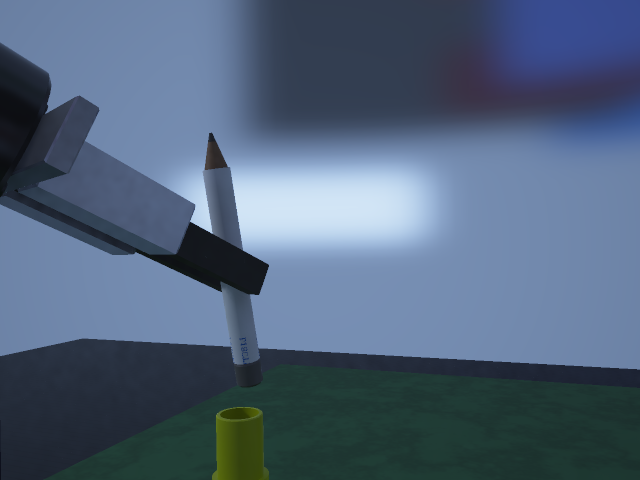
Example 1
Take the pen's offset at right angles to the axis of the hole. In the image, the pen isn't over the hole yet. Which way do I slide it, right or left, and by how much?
Left, 4.6 mm
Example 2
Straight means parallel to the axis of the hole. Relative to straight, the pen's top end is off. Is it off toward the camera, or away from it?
toward
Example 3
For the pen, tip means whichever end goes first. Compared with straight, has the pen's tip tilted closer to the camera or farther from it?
Farther from the camera.
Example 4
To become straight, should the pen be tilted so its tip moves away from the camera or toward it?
It should be tilted so its tip moves toward the camera.
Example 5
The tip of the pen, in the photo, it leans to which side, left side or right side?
right
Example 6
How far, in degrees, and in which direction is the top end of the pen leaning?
8° to the left
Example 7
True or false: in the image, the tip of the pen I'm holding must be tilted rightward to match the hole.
False
